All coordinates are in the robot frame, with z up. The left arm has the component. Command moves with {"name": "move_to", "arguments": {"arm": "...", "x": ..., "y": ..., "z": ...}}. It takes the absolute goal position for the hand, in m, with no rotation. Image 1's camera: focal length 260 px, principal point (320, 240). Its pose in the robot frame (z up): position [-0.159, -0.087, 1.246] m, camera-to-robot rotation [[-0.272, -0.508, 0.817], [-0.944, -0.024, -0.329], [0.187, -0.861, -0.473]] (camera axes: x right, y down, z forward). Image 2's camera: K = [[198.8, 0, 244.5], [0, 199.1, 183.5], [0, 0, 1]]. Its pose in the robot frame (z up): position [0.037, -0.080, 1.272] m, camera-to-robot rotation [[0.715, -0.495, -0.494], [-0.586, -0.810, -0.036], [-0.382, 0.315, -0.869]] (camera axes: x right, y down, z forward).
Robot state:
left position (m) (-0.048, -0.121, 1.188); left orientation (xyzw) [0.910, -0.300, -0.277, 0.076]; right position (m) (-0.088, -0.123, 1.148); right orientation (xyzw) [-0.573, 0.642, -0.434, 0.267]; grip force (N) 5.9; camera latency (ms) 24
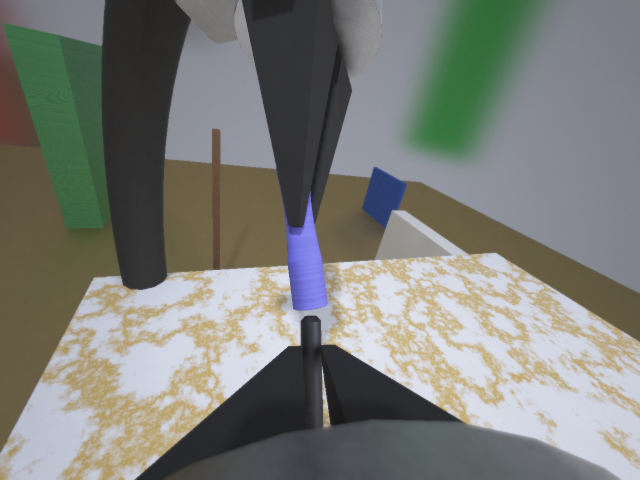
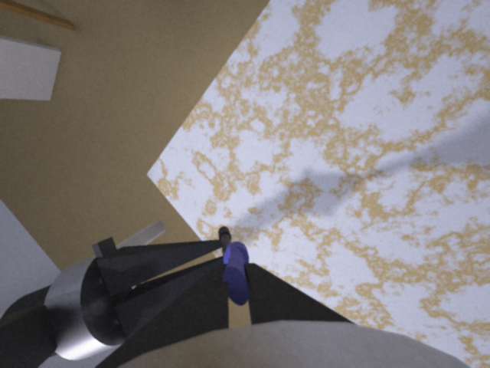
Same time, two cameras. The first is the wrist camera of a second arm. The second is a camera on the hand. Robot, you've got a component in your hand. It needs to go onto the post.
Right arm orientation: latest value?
[-0.573, 0.642, -0.434, 0.267]
